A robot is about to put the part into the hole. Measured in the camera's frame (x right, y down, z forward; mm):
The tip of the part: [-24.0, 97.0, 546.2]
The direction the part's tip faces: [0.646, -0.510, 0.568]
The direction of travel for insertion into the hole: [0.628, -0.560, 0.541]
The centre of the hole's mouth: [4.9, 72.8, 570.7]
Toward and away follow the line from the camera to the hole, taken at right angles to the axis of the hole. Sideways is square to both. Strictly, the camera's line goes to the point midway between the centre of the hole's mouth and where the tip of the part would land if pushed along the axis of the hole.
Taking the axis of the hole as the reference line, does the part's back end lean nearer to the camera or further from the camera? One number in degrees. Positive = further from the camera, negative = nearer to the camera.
-2

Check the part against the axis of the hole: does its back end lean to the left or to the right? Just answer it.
left

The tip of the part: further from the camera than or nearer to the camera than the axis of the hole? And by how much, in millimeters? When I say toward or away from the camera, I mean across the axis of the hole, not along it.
0.3 mm nearer

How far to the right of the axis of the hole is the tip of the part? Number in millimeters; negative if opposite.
-1.2
